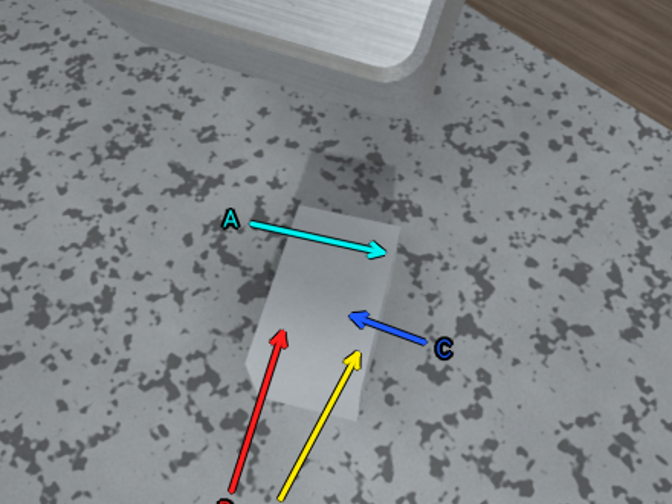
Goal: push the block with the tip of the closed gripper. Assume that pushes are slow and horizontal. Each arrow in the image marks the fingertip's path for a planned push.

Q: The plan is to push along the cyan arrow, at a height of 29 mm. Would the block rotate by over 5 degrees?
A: Yes.

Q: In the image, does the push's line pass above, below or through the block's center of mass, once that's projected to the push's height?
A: Above it

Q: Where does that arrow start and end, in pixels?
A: From (251, 223) to (382, 252)
